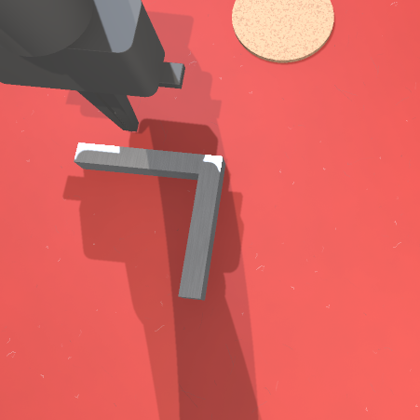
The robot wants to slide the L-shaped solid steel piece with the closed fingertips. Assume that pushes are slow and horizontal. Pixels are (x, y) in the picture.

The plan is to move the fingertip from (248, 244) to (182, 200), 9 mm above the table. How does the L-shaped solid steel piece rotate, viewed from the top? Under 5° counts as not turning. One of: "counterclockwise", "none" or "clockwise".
none
